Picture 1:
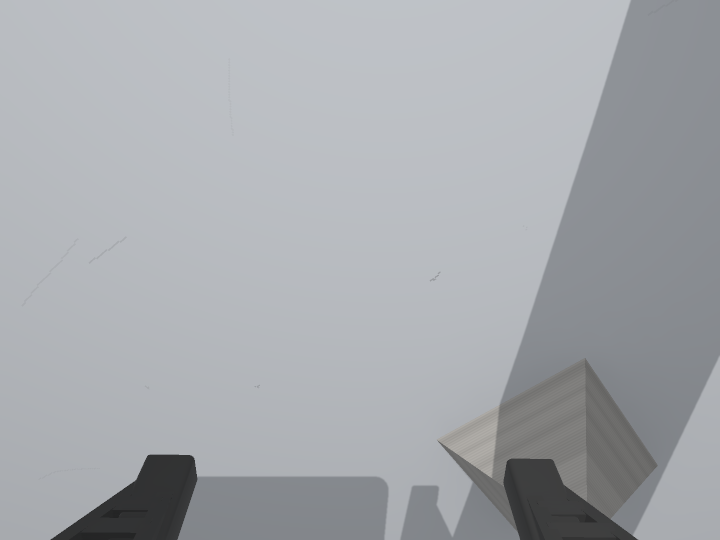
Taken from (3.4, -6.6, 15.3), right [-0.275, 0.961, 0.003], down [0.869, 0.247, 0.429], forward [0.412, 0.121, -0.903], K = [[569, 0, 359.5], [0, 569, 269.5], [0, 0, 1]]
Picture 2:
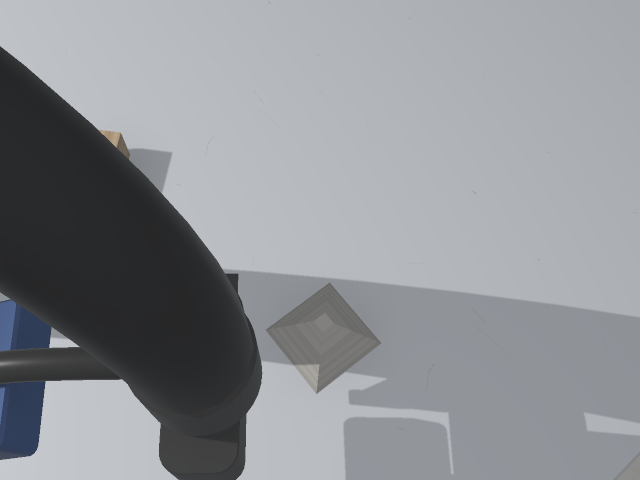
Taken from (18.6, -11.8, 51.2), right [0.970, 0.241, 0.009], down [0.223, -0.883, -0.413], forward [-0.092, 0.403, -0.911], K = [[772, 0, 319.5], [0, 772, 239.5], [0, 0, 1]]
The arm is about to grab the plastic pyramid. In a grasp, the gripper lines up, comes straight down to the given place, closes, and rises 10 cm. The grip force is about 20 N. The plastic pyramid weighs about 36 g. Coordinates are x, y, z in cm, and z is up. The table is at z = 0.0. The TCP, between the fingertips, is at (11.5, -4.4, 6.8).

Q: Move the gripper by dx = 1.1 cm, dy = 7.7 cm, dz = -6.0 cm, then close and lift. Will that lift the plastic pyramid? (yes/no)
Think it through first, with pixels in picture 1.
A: Open fingertips: (482, 401) and (674, 404)
Their height above the table: 0.8 cm
Way in: clear.
The fingers overlap it by 0.4 cm from their tips.
They meet a corner or a slope.
That's too steep for friction to hold.
Answer: no

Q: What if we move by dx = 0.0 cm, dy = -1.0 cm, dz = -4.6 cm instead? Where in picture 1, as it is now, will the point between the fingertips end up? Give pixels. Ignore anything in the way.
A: (316, 333)

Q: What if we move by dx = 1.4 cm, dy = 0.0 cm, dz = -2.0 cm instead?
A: (334, 447)

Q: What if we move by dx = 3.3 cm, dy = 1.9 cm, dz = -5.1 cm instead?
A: (384, 435)

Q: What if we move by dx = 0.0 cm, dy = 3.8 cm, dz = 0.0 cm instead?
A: (530, 507)

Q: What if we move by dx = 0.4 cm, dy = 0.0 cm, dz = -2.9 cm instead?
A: (348, 392)

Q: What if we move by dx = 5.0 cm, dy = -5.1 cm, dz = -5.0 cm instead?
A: (146, 432)

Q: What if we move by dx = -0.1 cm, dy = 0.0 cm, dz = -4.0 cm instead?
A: (353, 351)
